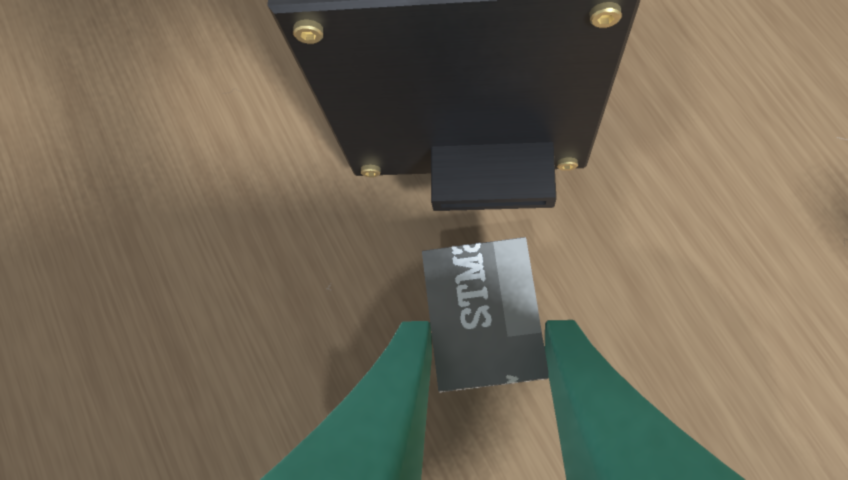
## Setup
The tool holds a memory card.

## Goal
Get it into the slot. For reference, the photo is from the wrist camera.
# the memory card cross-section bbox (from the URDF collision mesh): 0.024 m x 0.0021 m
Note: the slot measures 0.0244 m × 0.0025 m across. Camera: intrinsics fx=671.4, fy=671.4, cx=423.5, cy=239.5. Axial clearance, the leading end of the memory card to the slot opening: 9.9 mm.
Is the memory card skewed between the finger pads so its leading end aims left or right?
left
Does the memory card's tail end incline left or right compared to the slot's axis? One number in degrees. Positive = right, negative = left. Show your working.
Leading end at (473, 244)
30 mm back along its center line: (492, 376)
If it were straight, that would be at (475, 377)
The difference has a component of 16.4 px right
At about 4.62 px/mm, that's 16.4 / 4.62 = 3.5 mm
Its tail end leans asin(3.5 / 30) = 7° that way, so its leading end points left
Answer: 7
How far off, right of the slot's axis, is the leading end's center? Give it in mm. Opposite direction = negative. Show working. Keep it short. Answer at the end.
Leading end at (473, 244), slot at (493, 204)
Gap along the axis ≈ 9.9 mm
Pushed straight in, it lands at (472, 204)
Its miss has a component of 20.3 px left
Scale that way ≈ 4.28 px/mm
Offset = 20.3 / 4.28 = 4.7 mm
Answer: -4.7
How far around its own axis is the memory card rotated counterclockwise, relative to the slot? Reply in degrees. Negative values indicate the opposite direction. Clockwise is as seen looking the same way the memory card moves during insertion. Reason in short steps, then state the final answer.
Across its leading end, its midline runs from (422, 251) to (525, 238)
Matched to the slot, that would run from (422, 252) to (525, 237)
So it's rolled about 1° clockwise
Answer: -1
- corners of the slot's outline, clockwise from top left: (440, 204), (546, 201), (545, 204), (441, 207)
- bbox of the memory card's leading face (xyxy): [421, 236, 525, 253]
